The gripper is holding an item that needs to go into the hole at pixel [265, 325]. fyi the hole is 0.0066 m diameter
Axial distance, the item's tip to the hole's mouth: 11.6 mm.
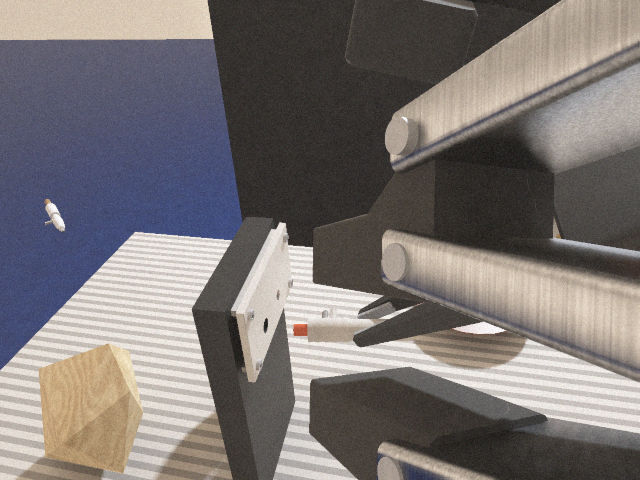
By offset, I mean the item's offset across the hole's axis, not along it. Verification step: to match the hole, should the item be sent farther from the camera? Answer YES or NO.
NO
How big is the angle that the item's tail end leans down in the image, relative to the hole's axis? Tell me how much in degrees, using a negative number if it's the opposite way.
-5
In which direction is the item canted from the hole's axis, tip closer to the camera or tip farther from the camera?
closer
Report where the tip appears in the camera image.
(294, 329)
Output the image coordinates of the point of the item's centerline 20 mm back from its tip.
(335, 330)
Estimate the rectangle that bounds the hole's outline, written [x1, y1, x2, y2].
[263, 318, 267, 332]
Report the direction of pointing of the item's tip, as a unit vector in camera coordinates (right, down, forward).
[-1.00, 0.01, 0.08]
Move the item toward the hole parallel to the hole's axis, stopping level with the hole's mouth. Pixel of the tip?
(270, 327)
